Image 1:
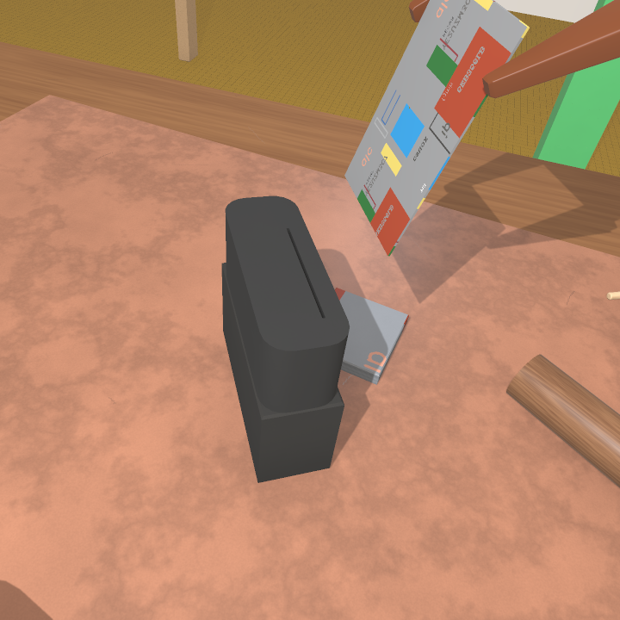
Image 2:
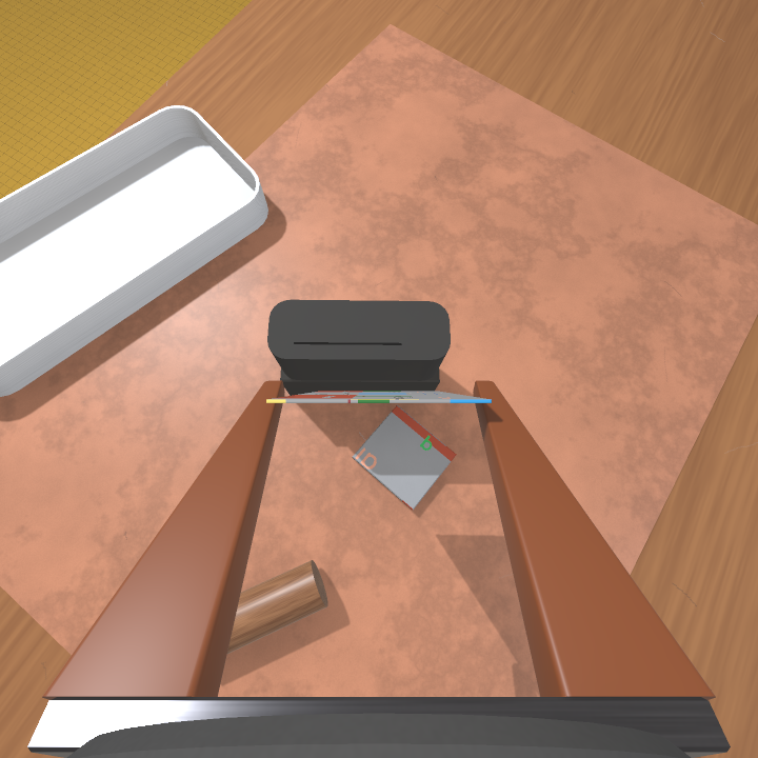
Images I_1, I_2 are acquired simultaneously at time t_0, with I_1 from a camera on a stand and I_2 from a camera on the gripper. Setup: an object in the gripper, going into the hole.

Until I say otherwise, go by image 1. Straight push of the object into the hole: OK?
Not yet. Tilt the object's top 16° left and 5° toward the camera, pivoting on its lower end. Shift the object 20.6 mm left and 25.1 mm toward the camera. Then slide it straight in.
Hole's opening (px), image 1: (304, 269)
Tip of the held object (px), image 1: (365, 213)
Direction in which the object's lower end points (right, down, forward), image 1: [-0.37, 0.69, 0.62]
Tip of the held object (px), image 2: (378, 392)
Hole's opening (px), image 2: (347, 343)
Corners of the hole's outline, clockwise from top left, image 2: (295, 342), (399, 342), (399, 345), (295, 344)
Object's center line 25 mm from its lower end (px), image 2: (378, 393)
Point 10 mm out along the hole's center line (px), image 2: (347, 335)
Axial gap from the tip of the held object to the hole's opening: 13.4 mm
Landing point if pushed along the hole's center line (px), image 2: (378, 399)
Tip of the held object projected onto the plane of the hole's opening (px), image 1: (360, 239)
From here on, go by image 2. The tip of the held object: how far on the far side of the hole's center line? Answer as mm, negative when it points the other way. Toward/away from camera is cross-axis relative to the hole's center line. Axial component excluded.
-29.2
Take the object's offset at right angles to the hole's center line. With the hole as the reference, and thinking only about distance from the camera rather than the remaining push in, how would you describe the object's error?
Closer to the camera than the target
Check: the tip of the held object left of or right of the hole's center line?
Right
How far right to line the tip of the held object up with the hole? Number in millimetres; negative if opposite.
-14.2
